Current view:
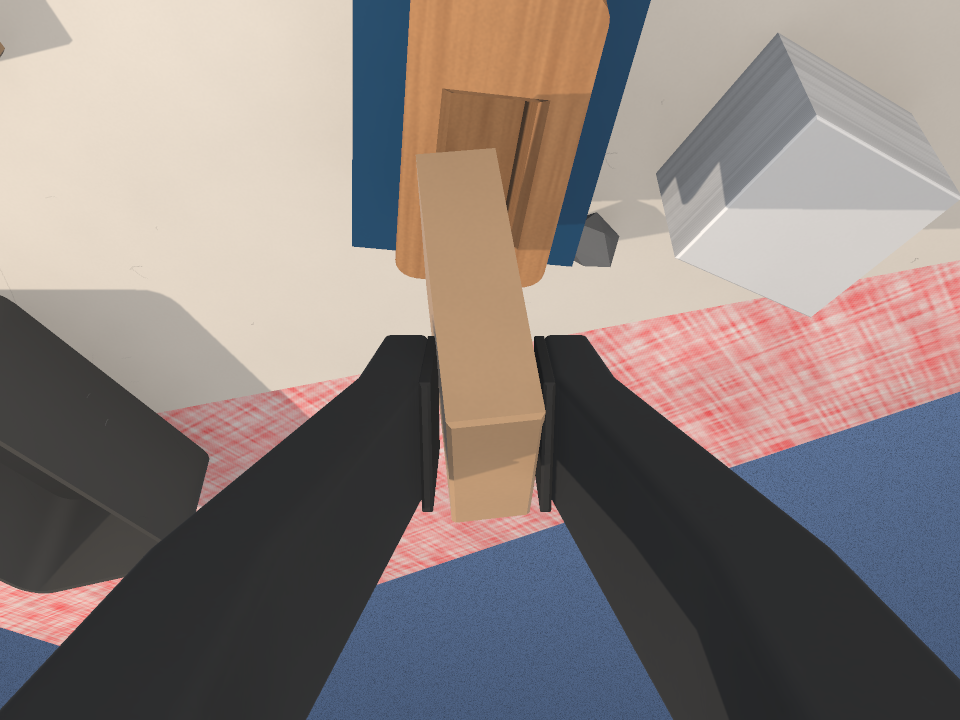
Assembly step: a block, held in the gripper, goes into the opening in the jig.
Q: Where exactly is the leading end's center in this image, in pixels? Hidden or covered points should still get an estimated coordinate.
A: (457, 220)

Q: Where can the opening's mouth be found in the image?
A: (481, 188)

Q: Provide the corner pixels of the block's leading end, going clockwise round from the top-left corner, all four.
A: (419, 154), (490, 148), (487, 275), (429, 280)

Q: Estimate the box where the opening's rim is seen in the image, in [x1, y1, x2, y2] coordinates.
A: [434, 98, 538, 261]

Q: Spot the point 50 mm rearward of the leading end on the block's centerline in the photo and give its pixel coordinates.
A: (486, 428)

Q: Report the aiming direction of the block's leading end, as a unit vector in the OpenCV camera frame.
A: [-0.12, -0.84, 0.53]

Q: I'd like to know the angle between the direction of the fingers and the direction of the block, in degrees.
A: 38.1°

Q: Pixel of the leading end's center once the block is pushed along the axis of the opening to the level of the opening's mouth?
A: (458, 185)

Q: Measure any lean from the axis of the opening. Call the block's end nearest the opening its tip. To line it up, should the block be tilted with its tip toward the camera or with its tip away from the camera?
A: Tilt it 6.8° with its tip away from the camera.

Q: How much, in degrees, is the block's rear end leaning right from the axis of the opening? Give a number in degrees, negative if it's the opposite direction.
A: 7.1

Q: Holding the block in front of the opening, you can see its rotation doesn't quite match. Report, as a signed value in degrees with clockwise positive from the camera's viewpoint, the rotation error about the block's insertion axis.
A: -7.1 degrees

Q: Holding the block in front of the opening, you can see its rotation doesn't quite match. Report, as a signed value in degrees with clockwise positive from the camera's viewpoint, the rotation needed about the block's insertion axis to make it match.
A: +7.1 degrees

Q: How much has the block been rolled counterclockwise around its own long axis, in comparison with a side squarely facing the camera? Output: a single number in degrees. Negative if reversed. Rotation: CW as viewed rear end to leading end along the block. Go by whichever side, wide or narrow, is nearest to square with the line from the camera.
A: -4.6
